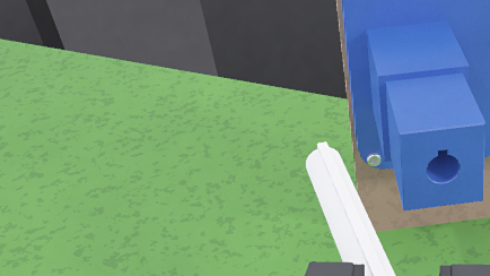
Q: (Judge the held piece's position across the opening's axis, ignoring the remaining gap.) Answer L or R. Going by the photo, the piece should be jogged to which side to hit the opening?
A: R

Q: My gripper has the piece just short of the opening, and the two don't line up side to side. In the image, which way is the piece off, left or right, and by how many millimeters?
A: Left, 29.5 mm

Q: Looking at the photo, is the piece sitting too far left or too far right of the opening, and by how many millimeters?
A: Too far left, 29.5 mm

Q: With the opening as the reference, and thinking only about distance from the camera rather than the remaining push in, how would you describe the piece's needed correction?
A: Further from the camera

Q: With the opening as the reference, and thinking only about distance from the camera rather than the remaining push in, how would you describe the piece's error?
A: Closer to the camera than the target

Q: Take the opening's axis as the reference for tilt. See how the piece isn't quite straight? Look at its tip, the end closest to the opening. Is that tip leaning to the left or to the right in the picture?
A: Left

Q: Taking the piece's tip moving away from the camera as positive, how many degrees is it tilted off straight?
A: -5°

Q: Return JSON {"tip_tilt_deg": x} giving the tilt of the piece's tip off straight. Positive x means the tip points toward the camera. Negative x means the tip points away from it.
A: {"tip_tilt_deg": 5}
